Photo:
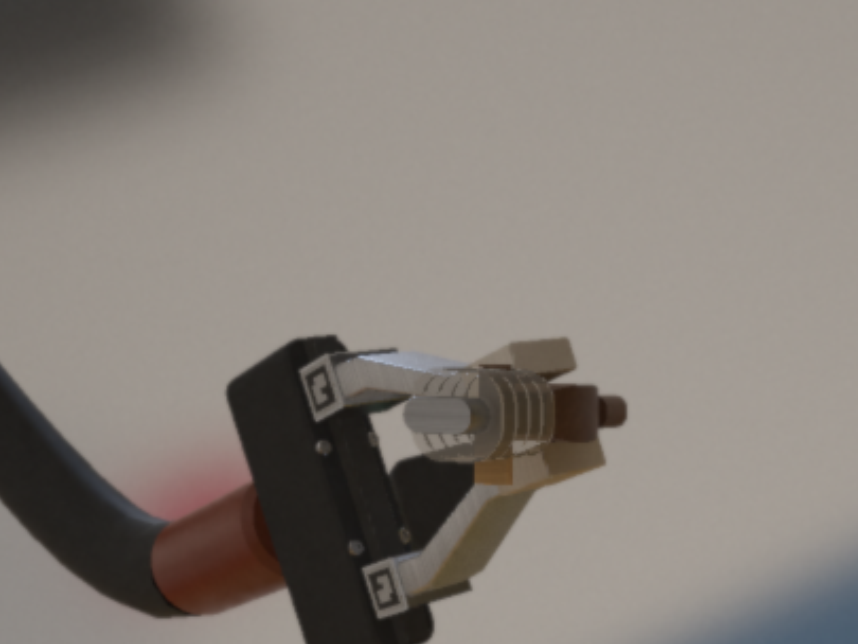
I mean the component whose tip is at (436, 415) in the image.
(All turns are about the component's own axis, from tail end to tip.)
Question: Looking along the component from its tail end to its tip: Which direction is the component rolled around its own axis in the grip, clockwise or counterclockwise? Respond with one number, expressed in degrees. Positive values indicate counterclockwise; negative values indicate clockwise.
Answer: 19
